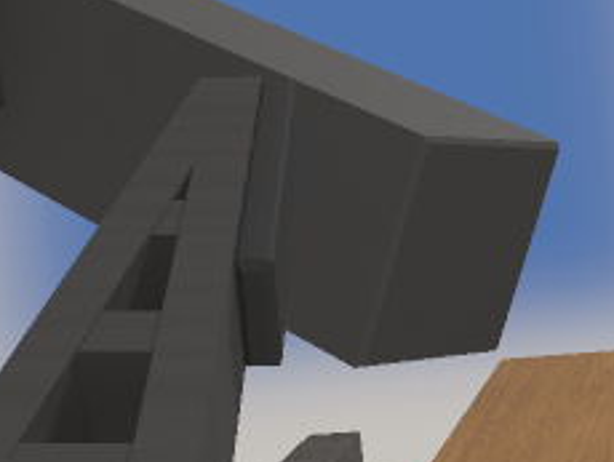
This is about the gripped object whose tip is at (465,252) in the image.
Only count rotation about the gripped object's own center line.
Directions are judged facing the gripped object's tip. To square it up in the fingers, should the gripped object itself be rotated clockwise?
No
